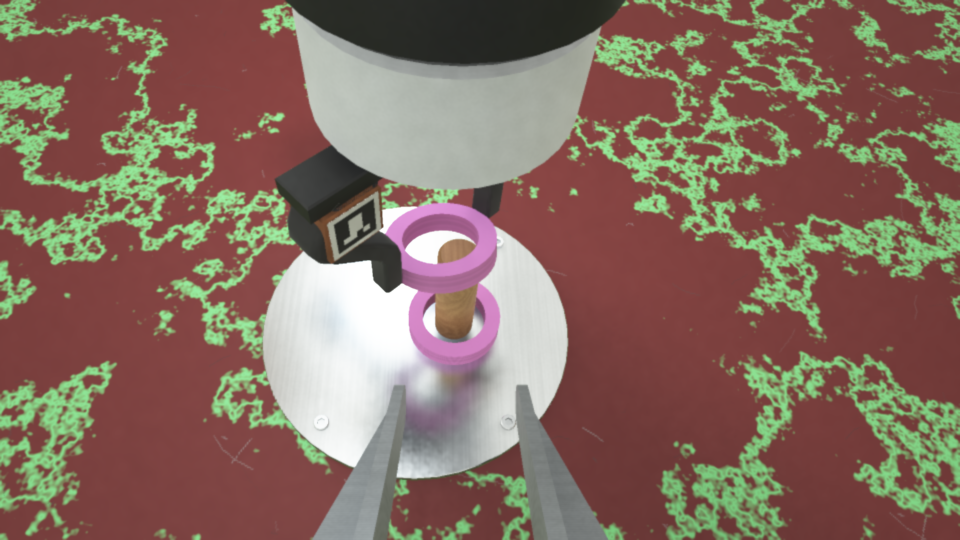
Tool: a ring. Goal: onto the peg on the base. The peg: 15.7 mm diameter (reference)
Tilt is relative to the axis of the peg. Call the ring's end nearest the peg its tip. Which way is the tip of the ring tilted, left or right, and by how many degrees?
Right, 5 degrees

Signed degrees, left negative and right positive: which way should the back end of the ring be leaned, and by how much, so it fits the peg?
+5°

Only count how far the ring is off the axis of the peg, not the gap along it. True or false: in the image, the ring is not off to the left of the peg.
False

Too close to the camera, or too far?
Too close.

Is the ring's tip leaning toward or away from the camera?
It's leaning toward the camera.

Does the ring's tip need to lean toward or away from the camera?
It needs to lean away from the camera.

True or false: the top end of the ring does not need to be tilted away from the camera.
True
